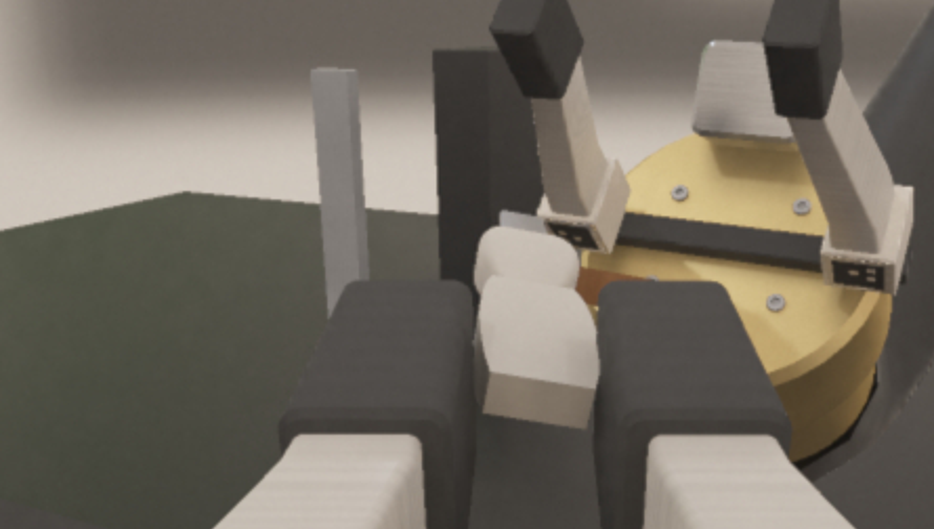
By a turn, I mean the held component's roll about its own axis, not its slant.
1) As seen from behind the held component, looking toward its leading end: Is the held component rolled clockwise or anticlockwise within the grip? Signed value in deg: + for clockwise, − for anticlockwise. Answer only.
+11
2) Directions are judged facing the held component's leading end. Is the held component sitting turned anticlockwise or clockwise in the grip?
Anticlockwise
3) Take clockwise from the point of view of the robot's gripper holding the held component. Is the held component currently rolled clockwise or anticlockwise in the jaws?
Clockwise
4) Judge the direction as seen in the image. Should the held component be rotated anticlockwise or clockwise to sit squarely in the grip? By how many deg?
11° anticlockwise
